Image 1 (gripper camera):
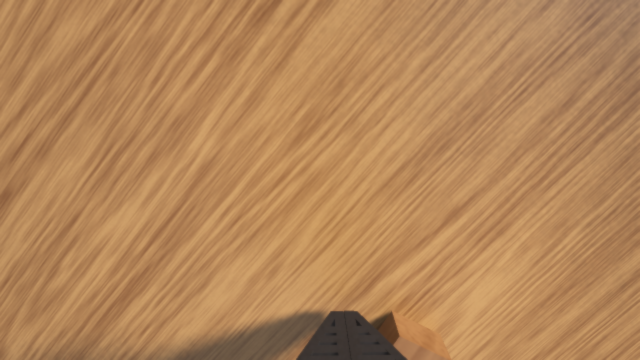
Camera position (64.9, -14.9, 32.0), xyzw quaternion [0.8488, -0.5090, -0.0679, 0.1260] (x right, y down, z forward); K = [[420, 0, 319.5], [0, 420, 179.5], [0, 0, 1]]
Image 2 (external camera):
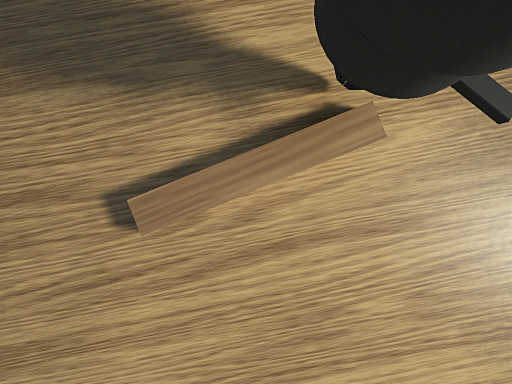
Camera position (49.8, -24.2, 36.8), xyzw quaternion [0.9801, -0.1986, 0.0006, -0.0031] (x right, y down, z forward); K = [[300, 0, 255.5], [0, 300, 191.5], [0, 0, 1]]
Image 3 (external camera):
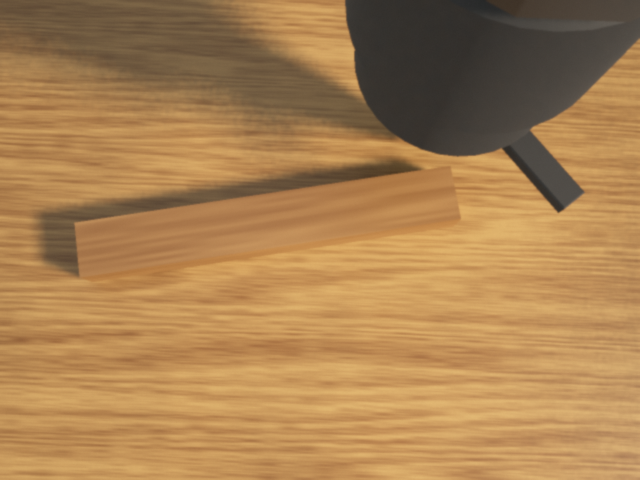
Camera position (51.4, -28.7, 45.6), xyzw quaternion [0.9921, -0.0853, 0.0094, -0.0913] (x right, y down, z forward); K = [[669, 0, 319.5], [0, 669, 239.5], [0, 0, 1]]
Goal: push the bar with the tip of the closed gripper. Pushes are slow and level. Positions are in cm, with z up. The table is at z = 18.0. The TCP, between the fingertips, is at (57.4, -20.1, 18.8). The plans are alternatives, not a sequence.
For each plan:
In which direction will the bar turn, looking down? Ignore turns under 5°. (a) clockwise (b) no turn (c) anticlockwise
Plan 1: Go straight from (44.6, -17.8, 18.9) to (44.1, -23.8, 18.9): c
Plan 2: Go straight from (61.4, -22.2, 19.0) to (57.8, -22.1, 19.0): b
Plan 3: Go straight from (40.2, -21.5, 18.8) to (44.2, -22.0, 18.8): b
